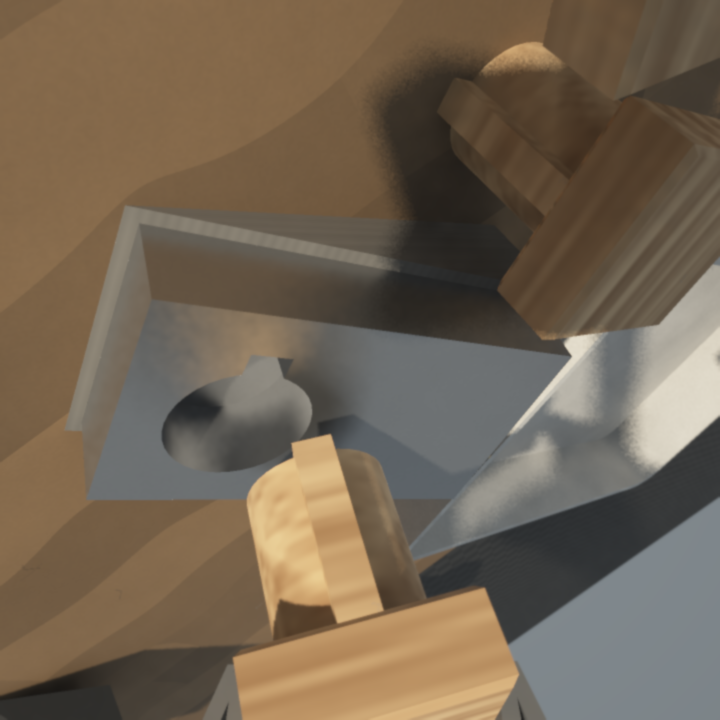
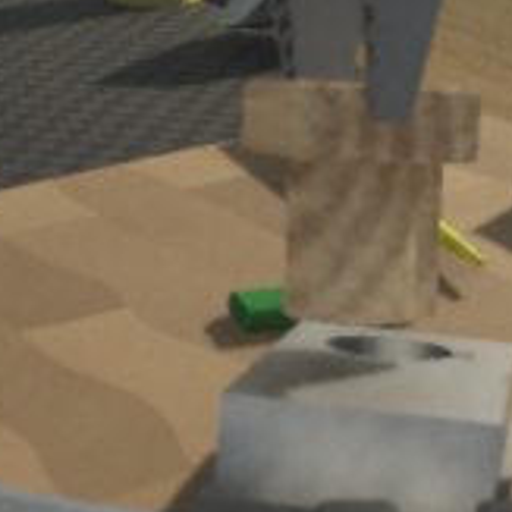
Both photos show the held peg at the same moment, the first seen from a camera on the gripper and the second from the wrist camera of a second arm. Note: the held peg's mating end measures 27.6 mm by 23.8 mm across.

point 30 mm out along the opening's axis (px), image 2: [404, 191]
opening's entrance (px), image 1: [239, 426]
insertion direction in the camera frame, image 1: [-0.30, -0.71, 0.64]
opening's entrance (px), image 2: [389, 347]
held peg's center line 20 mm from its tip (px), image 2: [353, 204]
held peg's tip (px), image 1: [316, 489]
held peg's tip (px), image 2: [349, 314]
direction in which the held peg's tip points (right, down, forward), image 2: [-0.04, 0.99, 0.15]

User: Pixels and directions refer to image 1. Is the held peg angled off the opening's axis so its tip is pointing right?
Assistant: yes

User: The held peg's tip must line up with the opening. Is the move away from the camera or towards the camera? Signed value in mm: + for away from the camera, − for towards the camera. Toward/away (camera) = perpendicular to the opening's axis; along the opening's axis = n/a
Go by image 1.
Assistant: -12.8

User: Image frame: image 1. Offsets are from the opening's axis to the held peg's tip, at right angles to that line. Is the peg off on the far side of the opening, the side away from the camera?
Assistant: Yes
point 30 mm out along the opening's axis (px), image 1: [280, 595]

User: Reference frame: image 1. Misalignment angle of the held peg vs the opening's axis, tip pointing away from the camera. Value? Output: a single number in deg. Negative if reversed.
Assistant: -2

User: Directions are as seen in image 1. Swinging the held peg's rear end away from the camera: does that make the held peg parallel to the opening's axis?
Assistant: no
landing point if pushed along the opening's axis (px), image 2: [345, 356]

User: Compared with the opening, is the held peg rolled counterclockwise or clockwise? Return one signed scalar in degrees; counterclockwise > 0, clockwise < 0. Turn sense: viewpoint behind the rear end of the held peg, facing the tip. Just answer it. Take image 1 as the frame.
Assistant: 26

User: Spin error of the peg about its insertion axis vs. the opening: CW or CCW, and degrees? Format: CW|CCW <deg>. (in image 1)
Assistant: CCW 26
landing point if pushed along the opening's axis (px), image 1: [304, 453]
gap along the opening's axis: 7.8 mm
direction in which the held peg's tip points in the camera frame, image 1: [-0.27, -0.74, 0.62]
